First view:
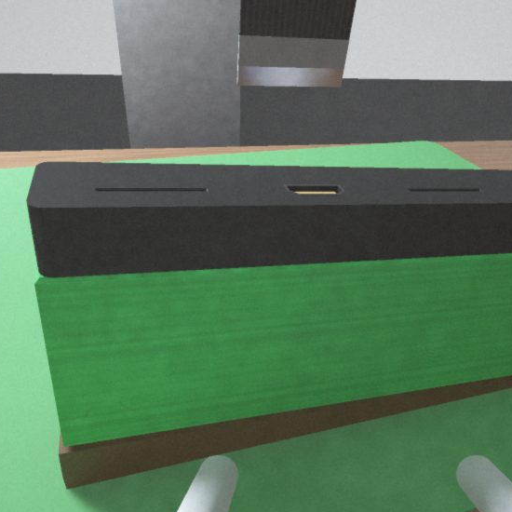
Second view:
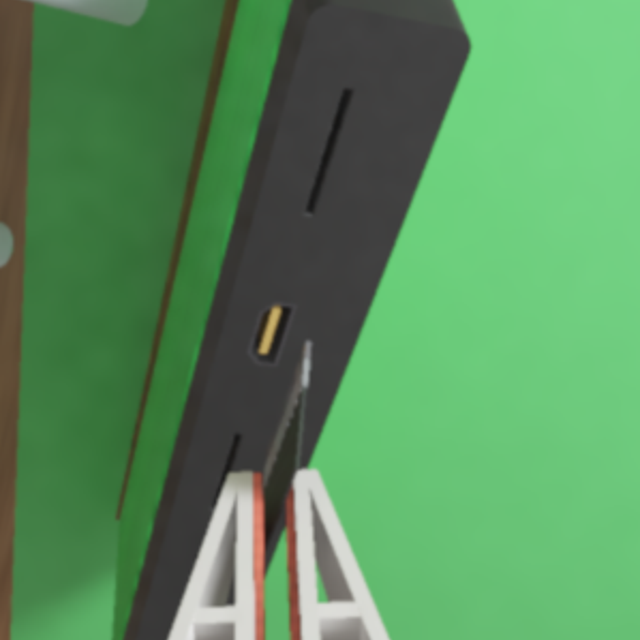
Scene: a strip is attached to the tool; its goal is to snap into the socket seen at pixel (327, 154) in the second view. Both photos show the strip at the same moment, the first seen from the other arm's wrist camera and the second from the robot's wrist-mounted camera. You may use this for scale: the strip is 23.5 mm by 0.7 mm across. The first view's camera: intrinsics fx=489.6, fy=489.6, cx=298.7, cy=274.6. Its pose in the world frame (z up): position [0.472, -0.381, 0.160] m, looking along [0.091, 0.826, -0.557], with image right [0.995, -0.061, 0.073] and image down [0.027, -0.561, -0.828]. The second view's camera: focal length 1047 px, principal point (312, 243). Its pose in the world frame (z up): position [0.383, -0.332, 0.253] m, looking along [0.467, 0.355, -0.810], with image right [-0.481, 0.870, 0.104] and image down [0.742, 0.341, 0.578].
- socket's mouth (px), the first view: (153, 189)
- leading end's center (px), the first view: (290, 85)
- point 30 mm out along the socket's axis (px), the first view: (150, 46)
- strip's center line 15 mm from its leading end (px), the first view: (298, 10)
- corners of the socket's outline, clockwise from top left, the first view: (96, 188), (206, 188), (207, 190), (96, 190)
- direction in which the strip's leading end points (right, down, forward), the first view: [-0.12, 0.73, 0.67]
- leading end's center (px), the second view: (288, 397)
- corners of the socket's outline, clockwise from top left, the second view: (343, 89), (351, 90), (312, 215), (304, 213)
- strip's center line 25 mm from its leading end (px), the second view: (274, 522)
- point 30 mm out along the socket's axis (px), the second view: (348, 281)
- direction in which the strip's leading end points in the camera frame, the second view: [0.05, -0.55, 0.83]
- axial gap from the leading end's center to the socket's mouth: 25.0 mm
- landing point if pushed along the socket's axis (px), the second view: (278, 290)
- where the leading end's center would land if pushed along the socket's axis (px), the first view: (277, 191)
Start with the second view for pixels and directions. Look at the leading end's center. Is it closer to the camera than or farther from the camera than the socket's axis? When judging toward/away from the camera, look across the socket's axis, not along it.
farther
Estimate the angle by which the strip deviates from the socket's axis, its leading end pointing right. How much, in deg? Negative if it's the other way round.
+7
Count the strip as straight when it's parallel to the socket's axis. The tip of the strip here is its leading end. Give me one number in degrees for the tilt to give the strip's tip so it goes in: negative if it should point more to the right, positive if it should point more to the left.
+7°
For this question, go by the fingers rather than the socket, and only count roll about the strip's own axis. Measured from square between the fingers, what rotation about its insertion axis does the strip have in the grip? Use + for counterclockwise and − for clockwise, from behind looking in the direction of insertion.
-16°
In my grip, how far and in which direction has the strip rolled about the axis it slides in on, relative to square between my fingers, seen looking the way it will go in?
16° clockwise
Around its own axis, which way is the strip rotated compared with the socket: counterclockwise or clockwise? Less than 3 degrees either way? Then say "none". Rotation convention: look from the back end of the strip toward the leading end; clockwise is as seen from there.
none
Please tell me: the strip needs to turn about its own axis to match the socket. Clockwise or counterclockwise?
counterclockwise
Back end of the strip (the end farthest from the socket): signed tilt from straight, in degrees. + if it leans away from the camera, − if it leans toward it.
-7°
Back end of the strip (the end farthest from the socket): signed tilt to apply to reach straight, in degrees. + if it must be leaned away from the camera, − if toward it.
7°
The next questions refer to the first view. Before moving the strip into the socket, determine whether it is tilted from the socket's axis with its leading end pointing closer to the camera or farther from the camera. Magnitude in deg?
farther, 10 degrees
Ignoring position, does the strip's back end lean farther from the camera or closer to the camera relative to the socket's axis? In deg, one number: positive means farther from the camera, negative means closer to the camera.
-10
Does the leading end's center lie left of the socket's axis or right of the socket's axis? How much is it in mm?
right, 28.7 mm
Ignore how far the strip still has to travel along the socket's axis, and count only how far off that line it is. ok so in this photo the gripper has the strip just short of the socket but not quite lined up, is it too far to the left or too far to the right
too far to the right
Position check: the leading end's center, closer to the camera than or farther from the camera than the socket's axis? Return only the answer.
farther
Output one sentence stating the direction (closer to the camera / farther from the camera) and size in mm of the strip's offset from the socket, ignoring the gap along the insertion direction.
The strip is 4.9 mm farther from the camera.
